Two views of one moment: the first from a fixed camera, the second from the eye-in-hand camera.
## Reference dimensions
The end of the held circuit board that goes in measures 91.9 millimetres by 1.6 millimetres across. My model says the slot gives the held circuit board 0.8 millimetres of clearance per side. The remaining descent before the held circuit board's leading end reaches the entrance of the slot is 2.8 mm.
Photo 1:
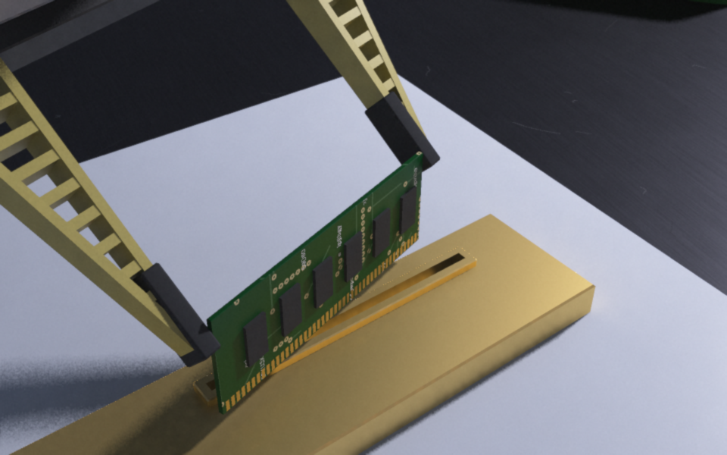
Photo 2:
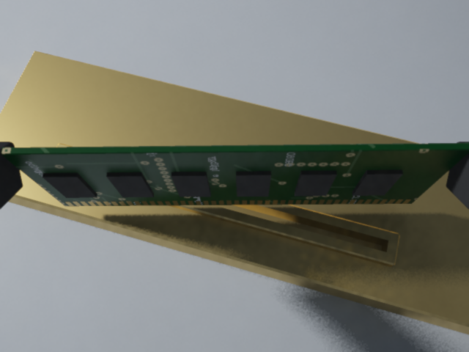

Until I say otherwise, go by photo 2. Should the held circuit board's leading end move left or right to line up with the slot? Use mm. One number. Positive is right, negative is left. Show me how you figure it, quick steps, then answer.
Bottom at [236, 202], slot at [216, 199]
Gap along the axis ≈ 2.8 mm
Pushed straight in, it lands at [237, 205]
Its miss has a component of 19.8 px right
Scale that way ≈ 3.66 px/mm
Offset = 19.8 / 3.66 = 5.4 mm
Answer: -5.4
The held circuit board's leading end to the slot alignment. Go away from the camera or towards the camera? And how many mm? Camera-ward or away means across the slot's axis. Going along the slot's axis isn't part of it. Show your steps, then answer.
Photo 2: bottom at [236, 202], slot at [216, 199]
Photo 1: bottom at [329, 317], slot at [345, 315]
Let g be the gap along the axis, d the offset away from photo 2's camera, and s the offset to the right in photo 2
s ≈ 5.4 mm
In photo 2 it looks -1.6 mm out along the axis: 0.32 g + 0.94 d - 0.06 s = -1.6
In photo 1 it looks -0.3 mm out along the axis: 0.73 g - 0.35 d - 0.59 s = -0.3
Solving: g = 2.8 mm, d = -2.3 mm
Answer: 2.3 mm away
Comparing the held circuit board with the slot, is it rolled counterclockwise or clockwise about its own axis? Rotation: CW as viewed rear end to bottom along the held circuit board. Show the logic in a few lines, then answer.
Across its bottom, its midline runs from [74, 203] to [402, 201]
Matched to the slot, that would run from [86, 161] to [402, 246]
So it's rolled about 16° counterclockwise
Answer: Counterclockwise
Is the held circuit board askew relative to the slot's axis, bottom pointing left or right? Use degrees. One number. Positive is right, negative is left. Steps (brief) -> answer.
Bottom at [236, 202]
30 mm back along its center line: [234, 156]
If it were straight, that would be at [234, 156]
The difference has a component of 0.4 px left
At about 4.92 px/mm, that's 0.4 / 4.92 = 0.1 mm
Its rear end leans asin(0.1 / 30) = 0° that way
Answer: 0
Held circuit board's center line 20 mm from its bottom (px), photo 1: [328, 264]
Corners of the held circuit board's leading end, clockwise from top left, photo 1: [225, 407], [410, 241], [414, 243], [229, 410]
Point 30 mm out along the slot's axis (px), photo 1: [344, 237]
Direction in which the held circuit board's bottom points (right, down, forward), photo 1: [0.00, 0.79, 0.61]
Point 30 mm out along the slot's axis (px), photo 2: [208, 154]
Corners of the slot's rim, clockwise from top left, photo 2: [65, 153], [385, 239], [383, 251], [60, 163]
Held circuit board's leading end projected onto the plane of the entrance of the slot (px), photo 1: [329, 324]
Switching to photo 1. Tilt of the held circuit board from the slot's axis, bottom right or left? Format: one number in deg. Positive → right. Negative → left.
0
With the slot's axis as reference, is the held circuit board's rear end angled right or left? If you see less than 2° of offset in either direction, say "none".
none
